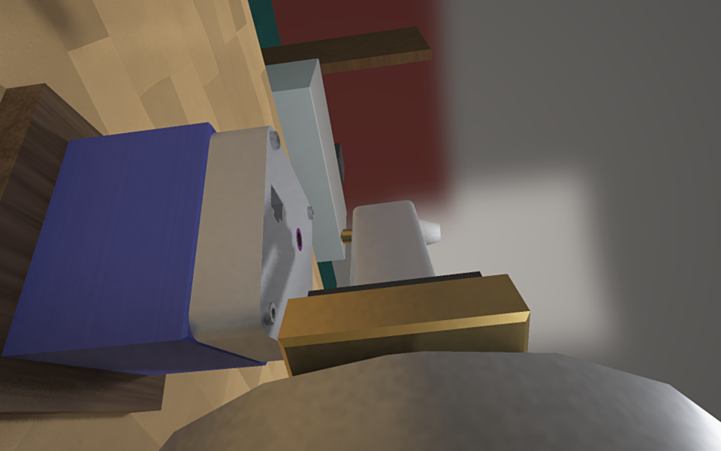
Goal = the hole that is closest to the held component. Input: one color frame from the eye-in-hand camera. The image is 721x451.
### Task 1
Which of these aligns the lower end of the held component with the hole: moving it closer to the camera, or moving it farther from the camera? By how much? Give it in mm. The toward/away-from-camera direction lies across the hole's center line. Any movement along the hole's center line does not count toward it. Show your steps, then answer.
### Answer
Tip at [341, 236], hole at [299, 239]
Gap along the axis ≈ 17.0 mm
Pushed straight in, it lands at [296, 241]
Its miss has a component of 2.6 px closer to the camera
Scale that way ≈ 0.61 px/mm
Offset = 2.6 / 0.61 = 4.3 mm
Final answer: 4.3 mm farther

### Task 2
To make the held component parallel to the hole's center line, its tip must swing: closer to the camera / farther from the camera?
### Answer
Closer

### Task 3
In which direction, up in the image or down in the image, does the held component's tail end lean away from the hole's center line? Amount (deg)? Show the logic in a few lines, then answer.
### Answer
Tip at [341, 236]
30 mm back along its center line: [423, 233]
If it were straight, that would be at [422, 227]
The difference has a component of 5.3 px down in the image
At about 2.76 px/mm, that's 5.3 / 2.76 = 1.9 mm
Its tail end leans asin(1.9 / 30) = 4° that way, so its tip points up in the image
Final answer: 4° down
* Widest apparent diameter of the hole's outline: 15 px
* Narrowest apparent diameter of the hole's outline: 3 px
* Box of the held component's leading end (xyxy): [340, 231, 342, 241]
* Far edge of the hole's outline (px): [300, 239]
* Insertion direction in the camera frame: [-0.99, 0.11, 0.07]
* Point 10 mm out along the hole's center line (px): [324, 236]
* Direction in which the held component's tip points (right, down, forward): [-0.98, 0.05, 0.18]
